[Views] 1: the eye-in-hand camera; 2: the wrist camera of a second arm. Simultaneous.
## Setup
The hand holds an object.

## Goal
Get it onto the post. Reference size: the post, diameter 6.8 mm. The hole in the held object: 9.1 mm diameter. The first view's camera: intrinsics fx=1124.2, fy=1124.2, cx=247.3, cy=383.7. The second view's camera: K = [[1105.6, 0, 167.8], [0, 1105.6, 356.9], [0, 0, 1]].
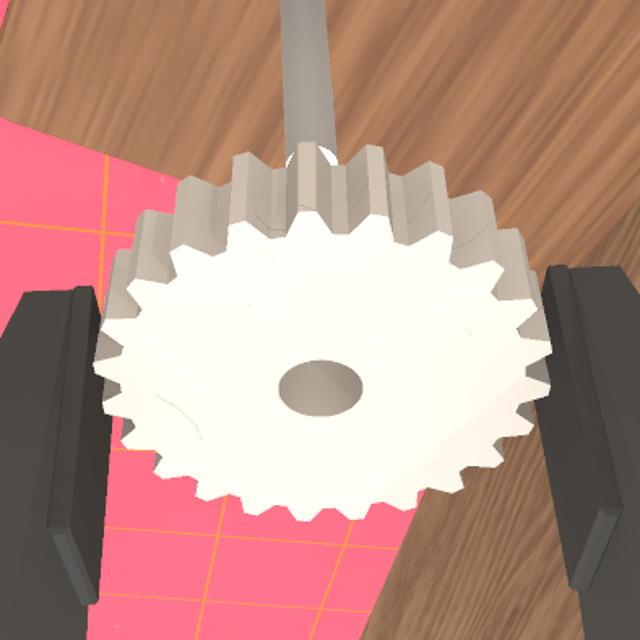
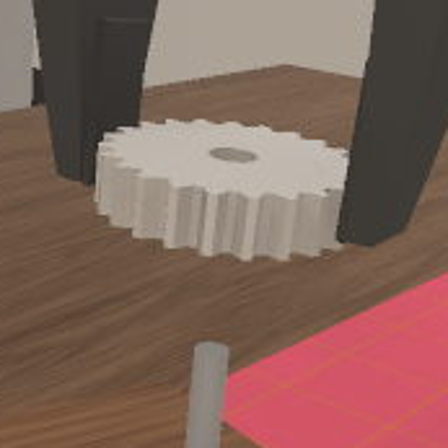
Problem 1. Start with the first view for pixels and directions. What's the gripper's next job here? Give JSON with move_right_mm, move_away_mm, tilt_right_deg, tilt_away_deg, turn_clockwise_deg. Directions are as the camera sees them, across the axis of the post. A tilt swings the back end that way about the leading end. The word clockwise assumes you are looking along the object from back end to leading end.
{"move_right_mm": 0.2, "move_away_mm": 0.4, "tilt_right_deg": 2, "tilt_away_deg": 2, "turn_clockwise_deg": 0}
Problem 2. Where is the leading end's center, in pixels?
(319, 319)
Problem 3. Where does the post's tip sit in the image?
(312, 167)
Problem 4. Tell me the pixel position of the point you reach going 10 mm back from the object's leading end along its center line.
(320, 385)
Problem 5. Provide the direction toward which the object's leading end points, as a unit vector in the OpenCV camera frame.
[0.03, -0.74, 0.67]
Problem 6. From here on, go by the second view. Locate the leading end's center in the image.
(226, 211)
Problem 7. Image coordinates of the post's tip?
(212, 349)
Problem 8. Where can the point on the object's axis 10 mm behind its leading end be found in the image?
(232, 158)
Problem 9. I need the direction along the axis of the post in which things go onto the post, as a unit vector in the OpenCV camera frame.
[-0.08, 0.91, 0.41]
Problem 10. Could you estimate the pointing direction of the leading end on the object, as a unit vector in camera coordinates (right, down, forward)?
[-0.09, 0.89, 0.44]
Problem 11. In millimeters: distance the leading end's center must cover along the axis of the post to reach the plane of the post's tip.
27.9 mm
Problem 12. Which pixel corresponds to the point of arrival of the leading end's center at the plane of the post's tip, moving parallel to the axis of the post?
(211, 350)
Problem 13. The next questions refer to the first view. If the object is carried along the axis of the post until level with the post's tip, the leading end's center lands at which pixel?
(310, 164)
